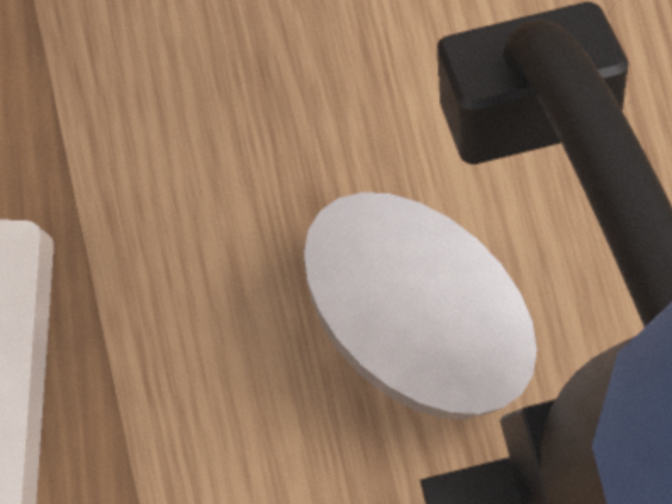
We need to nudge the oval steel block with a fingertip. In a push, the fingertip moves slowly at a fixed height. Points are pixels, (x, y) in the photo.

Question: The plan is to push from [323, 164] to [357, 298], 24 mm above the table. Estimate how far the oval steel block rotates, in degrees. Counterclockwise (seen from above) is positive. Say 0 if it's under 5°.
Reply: 18
